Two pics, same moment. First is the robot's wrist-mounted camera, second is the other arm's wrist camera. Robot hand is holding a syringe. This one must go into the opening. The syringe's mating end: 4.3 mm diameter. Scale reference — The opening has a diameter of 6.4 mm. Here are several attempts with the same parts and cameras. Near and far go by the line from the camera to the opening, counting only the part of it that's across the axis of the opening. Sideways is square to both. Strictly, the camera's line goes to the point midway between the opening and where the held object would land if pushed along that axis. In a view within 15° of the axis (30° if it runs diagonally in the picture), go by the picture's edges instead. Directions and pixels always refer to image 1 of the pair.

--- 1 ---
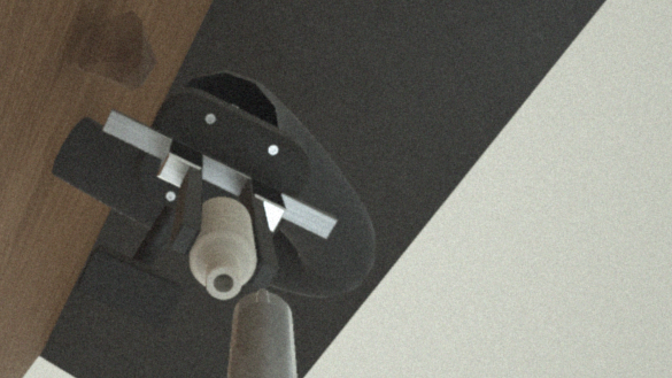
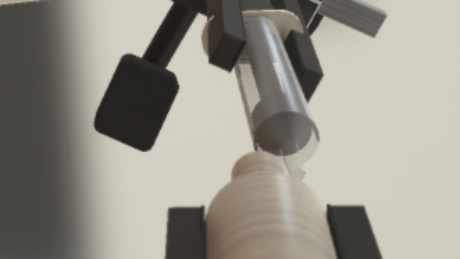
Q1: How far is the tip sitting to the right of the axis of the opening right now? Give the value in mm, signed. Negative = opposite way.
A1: 12
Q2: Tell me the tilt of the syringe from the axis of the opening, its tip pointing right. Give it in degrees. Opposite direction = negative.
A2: 4.4
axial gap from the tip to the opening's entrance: 10 mm

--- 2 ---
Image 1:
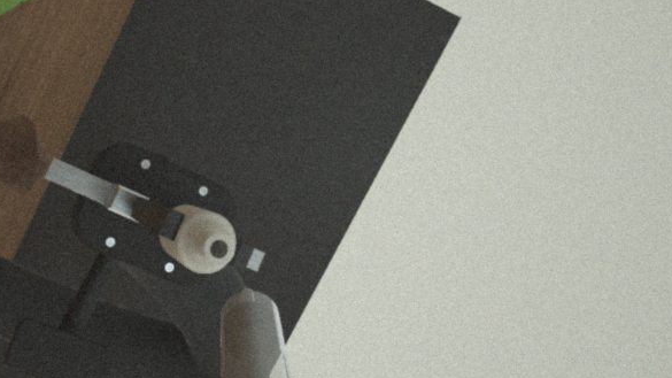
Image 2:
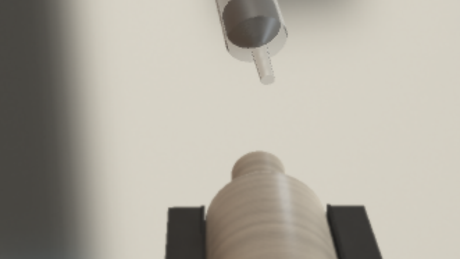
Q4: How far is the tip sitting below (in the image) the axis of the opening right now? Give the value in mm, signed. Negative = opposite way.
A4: 8
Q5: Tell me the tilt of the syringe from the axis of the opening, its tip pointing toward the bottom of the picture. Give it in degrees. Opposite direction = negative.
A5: -21.3
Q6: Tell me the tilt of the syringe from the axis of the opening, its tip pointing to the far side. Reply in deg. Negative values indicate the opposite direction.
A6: 5.4
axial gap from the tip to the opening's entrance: 28 mm

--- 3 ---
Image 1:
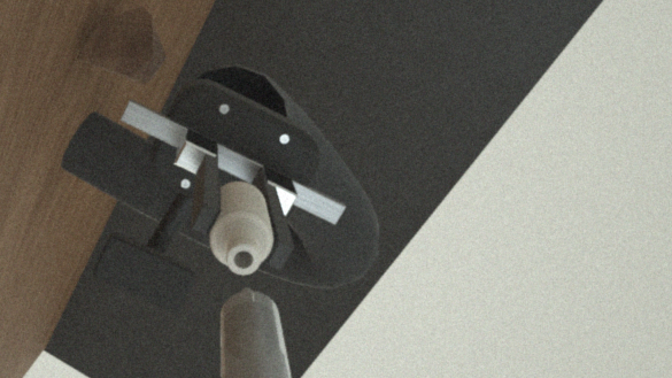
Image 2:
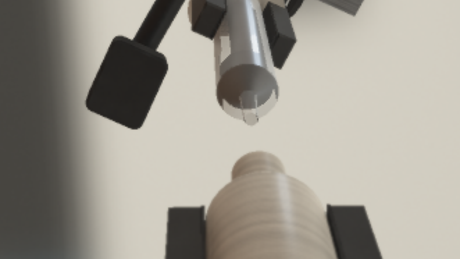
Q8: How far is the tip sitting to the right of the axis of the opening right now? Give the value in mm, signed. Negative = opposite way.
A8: 0
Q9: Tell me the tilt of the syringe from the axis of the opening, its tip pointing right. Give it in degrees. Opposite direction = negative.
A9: 0.0
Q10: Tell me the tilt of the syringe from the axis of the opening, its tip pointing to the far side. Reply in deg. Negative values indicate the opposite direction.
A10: 0.0
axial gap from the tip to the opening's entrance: 23 mm
